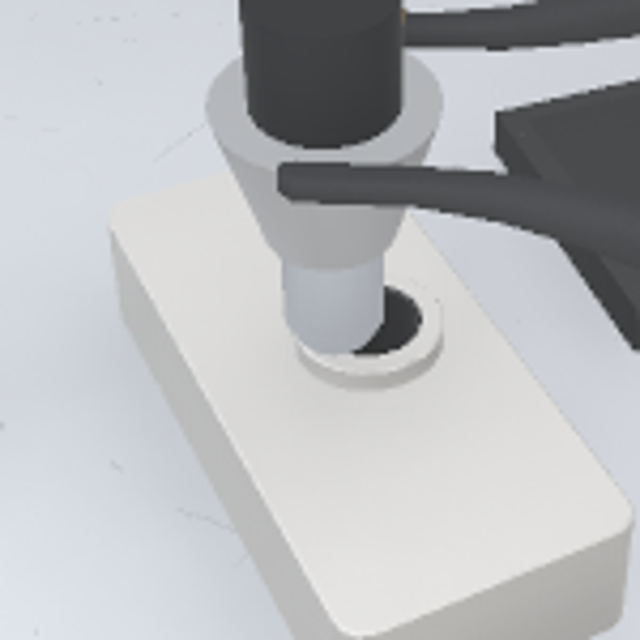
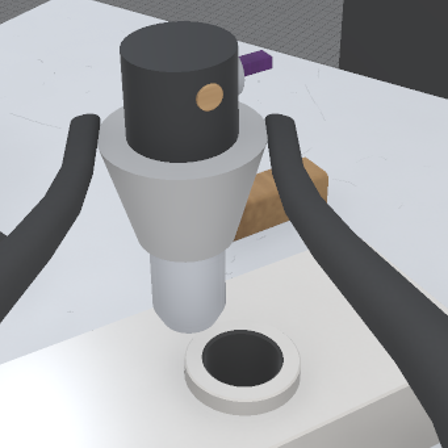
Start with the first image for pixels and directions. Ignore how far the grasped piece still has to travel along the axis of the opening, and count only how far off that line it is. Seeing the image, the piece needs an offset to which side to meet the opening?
The right
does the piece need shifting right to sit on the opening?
yes
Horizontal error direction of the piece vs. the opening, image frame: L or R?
L
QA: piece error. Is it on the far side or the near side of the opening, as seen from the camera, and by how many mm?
Near side, 10.6 mm
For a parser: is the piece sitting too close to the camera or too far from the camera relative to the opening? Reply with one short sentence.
It is too close to the camera.
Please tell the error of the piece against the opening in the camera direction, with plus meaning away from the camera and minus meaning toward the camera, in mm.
-10.6 mm
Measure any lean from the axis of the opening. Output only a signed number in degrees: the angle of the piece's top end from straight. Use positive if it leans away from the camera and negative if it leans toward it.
-2
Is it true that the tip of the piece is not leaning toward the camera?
Yes
